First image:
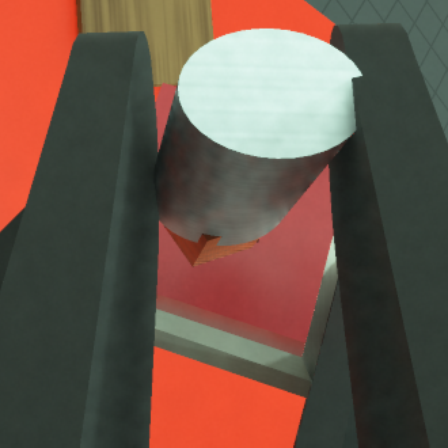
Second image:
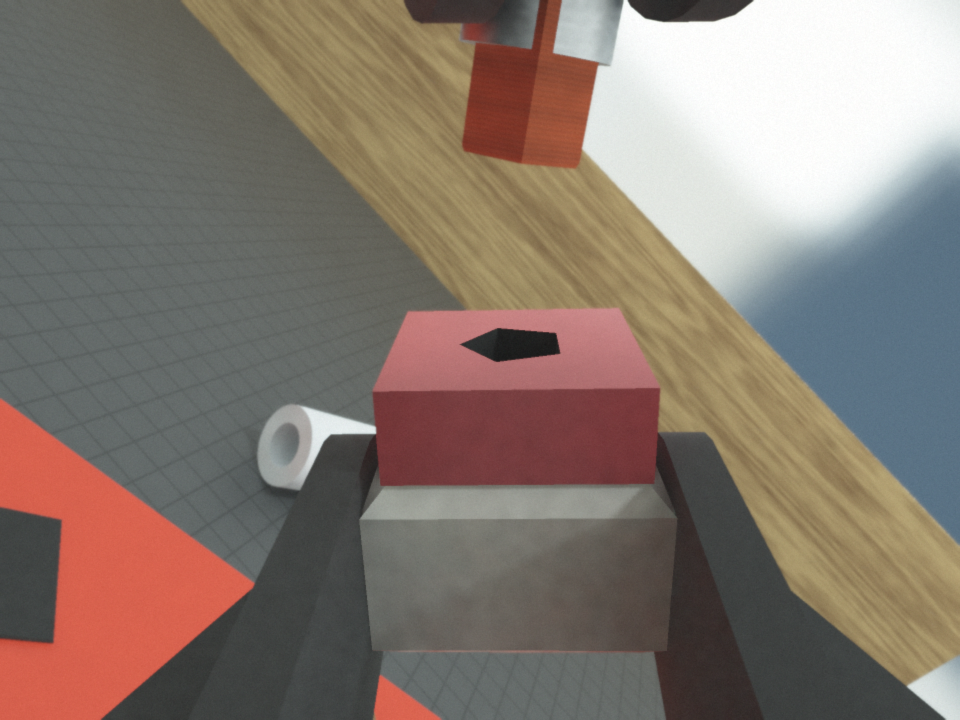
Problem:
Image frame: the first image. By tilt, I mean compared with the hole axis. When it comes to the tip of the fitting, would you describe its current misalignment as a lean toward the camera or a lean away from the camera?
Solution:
Away
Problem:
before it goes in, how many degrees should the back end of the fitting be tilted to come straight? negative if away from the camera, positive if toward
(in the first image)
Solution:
-4°
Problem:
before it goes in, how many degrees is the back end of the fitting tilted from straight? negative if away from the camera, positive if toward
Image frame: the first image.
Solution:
+4°
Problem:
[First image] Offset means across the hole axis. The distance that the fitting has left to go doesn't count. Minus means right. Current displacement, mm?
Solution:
1.9 mm
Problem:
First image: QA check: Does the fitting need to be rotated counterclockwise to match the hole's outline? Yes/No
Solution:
No
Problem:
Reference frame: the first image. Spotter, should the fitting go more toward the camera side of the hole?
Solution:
No
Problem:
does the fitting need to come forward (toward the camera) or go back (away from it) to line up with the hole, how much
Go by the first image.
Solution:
back, 5.7 mm
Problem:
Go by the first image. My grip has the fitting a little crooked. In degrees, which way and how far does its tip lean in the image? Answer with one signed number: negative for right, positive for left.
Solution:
9°
